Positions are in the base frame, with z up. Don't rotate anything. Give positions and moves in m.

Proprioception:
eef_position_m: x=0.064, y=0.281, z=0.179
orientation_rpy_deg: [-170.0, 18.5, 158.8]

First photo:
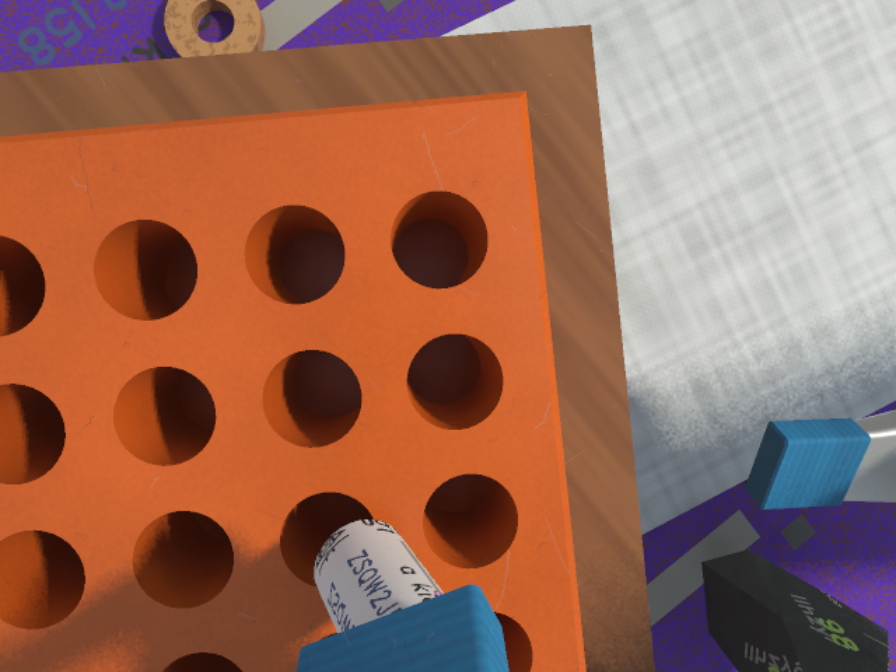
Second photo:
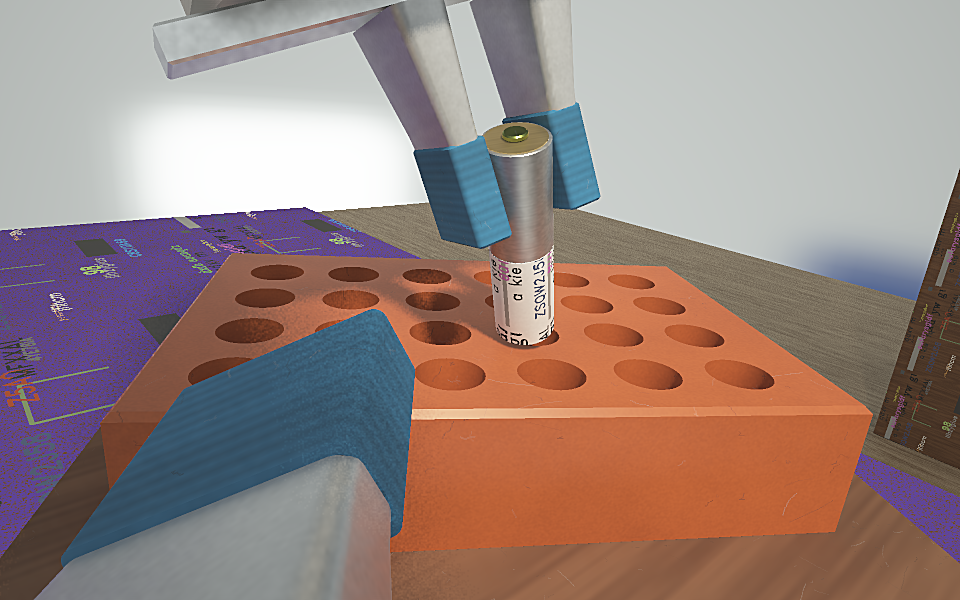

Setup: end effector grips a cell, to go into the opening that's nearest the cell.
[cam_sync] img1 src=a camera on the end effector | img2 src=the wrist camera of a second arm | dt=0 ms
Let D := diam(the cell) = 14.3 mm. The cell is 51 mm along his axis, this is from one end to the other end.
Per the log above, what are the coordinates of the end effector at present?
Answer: x=0.064, y=0.281, z=0.179

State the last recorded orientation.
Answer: [-170.0, 18.5, 158.8]

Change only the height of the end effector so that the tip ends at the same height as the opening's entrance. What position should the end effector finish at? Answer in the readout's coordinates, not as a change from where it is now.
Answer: x=0.064, y=0.281, z=0.175

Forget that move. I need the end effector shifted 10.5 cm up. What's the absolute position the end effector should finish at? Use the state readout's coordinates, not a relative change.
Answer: x=0.064, y=0.281, z=0.284
